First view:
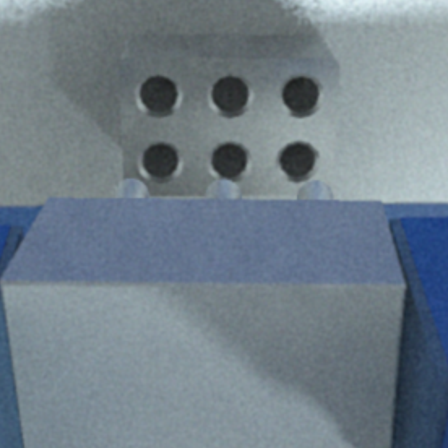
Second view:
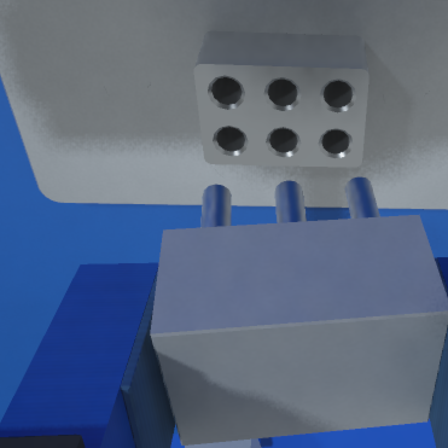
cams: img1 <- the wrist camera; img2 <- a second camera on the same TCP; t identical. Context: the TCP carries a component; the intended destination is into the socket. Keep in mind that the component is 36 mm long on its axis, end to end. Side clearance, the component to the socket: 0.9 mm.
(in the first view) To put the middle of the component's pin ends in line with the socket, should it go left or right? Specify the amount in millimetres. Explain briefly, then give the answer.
Leading end at x=223, y=237, socket at x=230, y=129
Gap along the axis ≈ 37.7 mm
Pushed straight in, it lands at x=215, y=140
Its miss has a component of 16.0 px left
Scale that way ≈ 5.83 px/mm
Offset = 16.0 / 5.83 = 2.7 mm
Answer: right, 2.7 mm

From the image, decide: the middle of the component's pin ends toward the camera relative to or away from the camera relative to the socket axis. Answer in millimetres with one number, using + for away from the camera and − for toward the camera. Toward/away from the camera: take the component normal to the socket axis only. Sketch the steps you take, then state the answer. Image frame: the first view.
The first view: leading end at x=223, y=237, socket at x=230, y=129
The second view: leading end at x=289, y=219, socket at x=283, y=119
Let g be the gap along the axis, d the offset away from the first view's camera, and s the offset to the right in the first view
s ≈ -2.7 mm
In the first view it looks 14.1 mm out along the axis: 0.33 g + 0.94 d + 0.03 s = 14.1
In the second view it looks 17.1 mm out along the axis: 0.5 g - 0.85 d + 0.16 s = 17.1
Solving: g = 38.0 mm, d = 1.7 mm
Answer: 1.7

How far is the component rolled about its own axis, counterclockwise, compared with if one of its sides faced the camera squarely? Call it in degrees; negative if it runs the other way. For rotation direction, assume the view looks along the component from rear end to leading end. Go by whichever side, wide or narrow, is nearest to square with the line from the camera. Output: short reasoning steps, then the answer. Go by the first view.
Across its leading end, its midline runs from x=121, y=236 to x=326, y=238
Square to the camera, that would run from x=121, y=225 to x=324, y=249
So it's rolled about 7° counterclockwise
Answer: 7

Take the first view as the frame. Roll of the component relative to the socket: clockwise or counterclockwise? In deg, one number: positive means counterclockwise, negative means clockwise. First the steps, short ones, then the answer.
Across its leading end, its midline runs from x=121, y=236 to x=326, y=238
Matched to the socket, that would run from x=121, y=234 to x=325, y=240
So it's rolled about 1° counterclockwise
Answer: 1

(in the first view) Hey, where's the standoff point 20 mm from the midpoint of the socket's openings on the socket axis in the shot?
x=236, y=173

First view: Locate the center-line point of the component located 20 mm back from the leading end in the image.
x=214, y=314

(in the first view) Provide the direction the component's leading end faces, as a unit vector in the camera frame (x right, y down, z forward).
[0.00, -0.42, 0.91]

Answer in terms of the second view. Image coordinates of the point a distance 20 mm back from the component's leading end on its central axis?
x=298, y=301

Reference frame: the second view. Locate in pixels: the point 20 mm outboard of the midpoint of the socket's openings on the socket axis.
x=279, y=170

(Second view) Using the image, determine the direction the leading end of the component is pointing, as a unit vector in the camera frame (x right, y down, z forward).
[-0.13, -0.68, 0.72]

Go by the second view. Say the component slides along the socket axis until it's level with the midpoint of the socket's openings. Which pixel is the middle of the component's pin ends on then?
x=294, y=111
